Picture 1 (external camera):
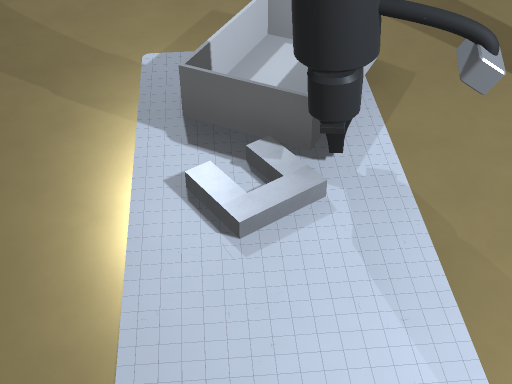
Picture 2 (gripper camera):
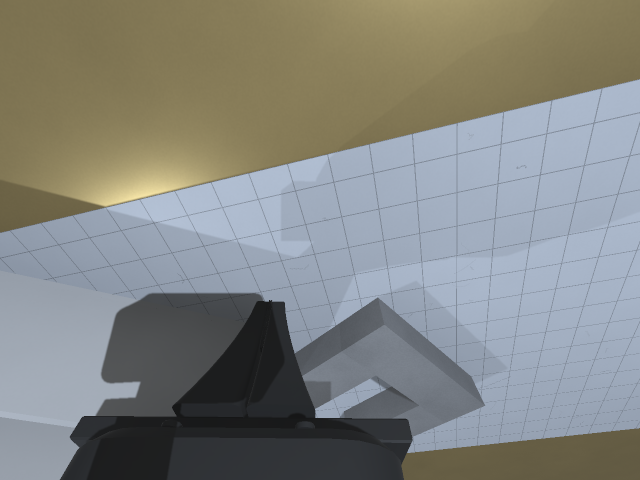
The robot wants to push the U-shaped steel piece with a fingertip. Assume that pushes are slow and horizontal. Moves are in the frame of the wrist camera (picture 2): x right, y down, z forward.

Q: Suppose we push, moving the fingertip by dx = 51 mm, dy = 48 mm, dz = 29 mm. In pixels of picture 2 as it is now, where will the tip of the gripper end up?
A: (377, 387)

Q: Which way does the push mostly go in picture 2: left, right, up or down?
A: right

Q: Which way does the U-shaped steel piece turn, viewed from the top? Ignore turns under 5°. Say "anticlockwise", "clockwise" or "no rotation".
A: no rotation
